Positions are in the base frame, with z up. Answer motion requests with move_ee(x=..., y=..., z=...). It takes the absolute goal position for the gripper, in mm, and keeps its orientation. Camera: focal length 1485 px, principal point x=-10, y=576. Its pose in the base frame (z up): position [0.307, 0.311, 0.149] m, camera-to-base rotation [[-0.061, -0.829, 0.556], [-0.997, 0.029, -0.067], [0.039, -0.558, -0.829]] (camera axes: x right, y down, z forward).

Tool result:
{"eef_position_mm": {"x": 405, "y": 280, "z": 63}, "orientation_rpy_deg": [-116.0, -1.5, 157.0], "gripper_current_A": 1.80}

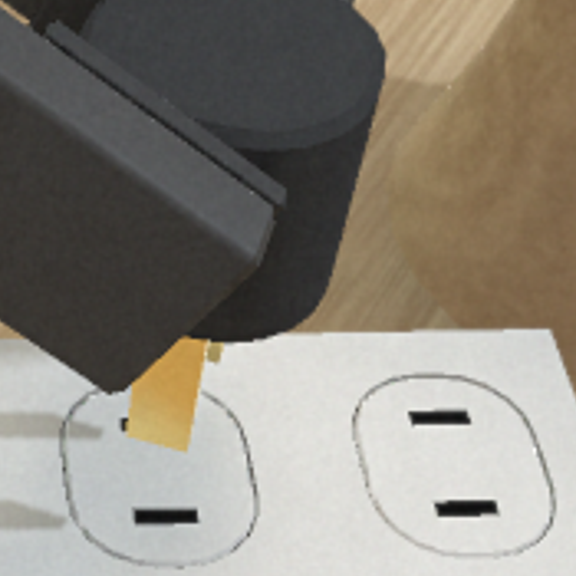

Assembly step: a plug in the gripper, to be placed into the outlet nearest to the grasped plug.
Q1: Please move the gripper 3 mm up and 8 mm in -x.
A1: move_ee(x=397, y=280, z=66)
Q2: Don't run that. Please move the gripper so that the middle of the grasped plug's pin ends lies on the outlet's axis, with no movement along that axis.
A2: move_ee(x=405, y=280, z=63)
